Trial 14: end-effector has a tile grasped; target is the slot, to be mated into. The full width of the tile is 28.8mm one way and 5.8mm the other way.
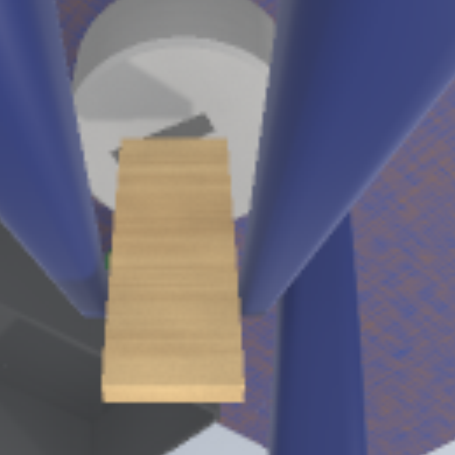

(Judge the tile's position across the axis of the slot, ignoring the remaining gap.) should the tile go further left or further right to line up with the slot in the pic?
further left

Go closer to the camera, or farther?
Farther.

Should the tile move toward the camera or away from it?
away

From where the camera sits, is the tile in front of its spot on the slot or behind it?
in front

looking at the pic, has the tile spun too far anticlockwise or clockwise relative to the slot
clockwise

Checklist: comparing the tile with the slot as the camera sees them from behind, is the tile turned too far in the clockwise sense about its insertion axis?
Yes

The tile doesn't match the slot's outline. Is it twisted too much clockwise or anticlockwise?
clockwise
